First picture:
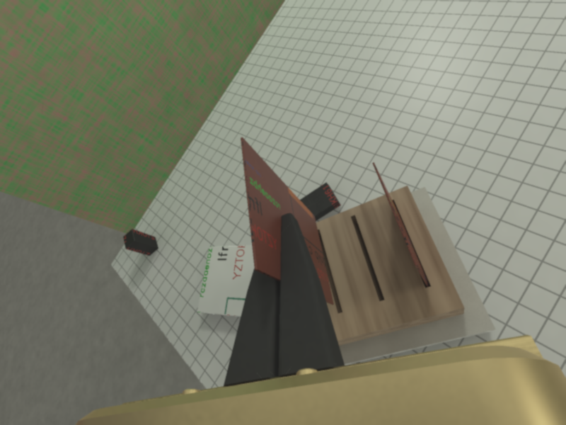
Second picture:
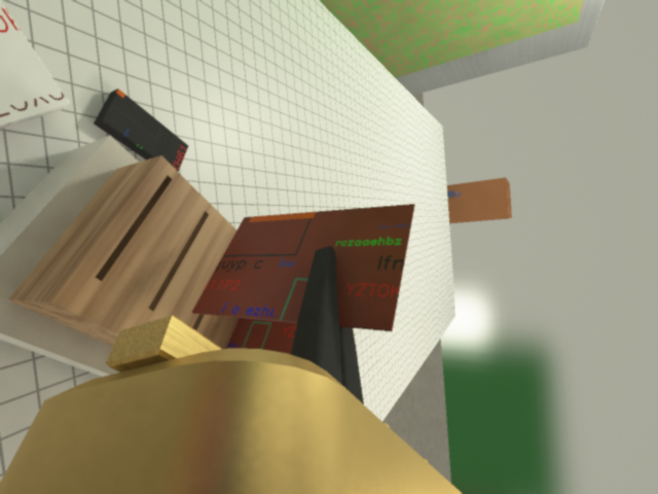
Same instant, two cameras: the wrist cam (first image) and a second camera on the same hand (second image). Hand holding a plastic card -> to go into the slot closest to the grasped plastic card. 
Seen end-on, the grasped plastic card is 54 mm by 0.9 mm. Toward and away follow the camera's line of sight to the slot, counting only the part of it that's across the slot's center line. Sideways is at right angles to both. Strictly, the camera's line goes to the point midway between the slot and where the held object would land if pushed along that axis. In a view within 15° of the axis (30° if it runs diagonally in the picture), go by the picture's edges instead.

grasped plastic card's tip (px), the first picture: (323, 257)
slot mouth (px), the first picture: (328, 268)
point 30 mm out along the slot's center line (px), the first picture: (309, 257)
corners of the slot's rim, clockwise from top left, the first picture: (315, 230), (319, 229), (342, 312), (337, 313)
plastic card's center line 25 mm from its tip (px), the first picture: (308, 245)
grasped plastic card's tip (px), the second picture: (220, 260)
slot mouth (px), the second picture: (181, 256)
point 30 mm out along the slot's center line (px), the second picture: (225, 254)
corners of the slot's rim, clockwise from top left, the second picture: (205, 210), (208, 214), (153, 311), (148, 308)
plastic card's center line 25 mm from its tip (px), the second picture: (264, 260)
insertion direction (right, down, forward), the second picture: [-0.86, 0.05, 0.50]
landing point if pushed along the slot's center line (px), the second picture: (189, 262)
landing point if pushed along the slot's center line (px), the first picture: (335, 265)

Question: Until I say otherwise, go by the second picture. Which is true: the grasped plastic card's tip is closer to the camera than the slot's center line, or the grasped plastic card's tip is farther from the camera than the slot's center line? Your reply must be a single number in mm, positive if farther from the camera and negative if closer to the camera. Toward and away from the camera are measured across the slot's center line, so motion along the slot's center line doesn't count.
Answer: 4.4

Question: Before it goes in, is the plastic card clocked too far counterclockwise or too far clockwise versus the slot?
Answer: clockwise

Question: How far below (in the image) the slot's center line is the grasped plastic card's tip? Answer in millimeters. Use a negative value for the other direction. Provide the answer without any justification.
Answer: 2.8

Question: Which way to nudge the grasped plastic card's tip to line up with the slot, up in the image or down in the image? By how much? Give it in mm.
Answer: 2.8 mm up

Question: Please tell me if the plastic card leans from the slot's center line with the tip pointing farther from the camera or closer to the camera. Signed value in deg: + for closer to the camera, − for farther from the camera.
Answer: 3

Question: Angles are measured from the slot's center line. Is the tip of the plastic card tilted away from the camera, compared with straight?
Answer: No

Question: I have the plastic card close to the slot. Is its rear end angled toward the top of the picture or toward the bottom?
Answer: Bottom

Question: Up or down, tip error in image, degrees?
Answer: Up 2°
